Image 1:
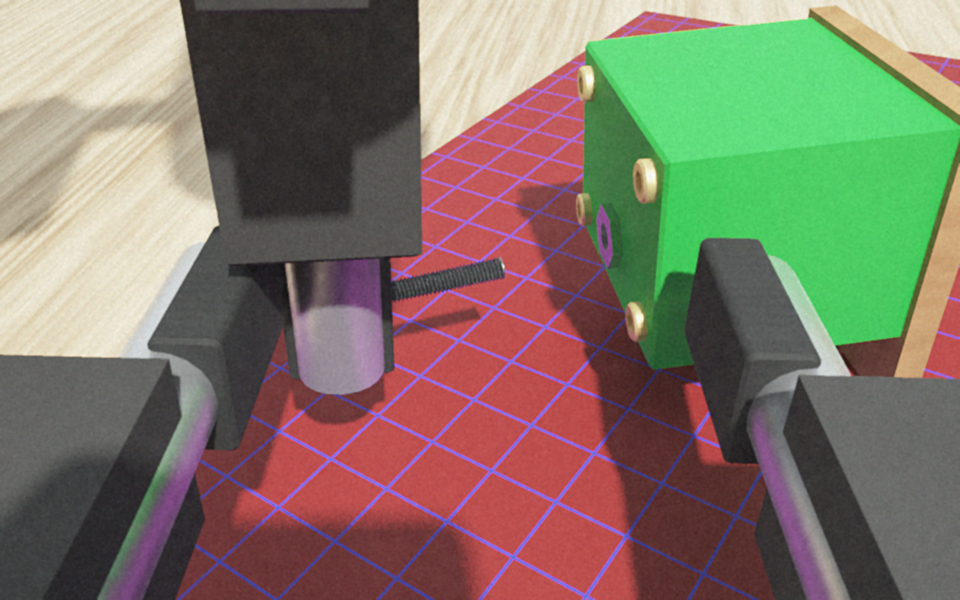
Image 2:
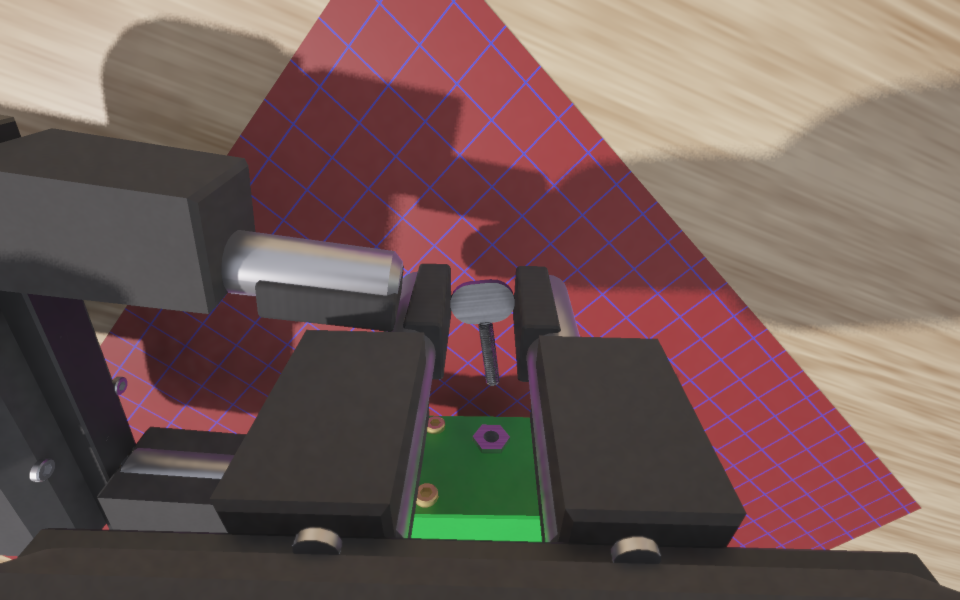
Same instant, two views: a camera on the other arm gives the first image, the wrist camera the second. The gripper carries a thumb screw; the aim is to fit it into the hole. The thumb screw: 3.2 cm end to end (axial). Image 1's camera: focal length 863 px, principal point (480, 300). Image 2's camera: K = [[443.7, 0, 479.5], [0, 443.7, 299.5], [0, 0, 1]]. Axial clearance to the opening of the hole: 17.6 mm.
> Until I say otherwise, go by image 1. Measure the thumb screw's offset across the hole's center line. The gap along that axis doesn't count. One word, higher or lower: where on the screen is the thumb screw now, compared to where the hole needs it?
lower
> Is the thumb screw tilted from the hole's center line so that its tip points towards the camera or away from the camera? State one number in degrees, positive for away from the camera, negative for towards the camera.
6
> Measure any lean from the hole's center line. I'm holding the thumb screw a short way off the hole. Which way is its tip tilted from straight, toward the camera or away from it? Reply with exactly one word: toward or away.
away
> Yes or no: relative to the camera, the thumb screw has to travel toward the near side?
Yes
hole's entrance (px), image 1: (604, 236)
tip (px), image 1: (502, 267)
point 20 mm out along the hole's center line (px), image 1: (487, 251)
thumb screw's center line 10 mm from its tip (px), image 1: (445, 280)
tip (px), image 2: (493, 381)
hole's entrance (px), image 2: (491, 436)
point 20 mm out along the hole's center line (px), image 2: (493, 383)
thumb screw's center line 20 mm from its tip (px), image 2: (485, 321)
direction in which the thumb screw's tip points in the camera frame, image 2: [0.12, 0.88, 0.46]
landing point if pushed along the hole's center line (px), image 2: (491, 427)
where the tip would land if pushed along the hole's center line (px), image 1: (603, 255)
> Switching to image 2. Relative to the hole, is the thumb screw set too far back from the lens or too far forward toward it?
Too far back from the lens, 3.8 mm.
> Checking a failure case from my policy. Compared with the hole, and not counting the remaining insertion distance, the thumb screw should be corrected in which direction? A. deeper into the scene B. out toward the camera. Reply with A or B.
B
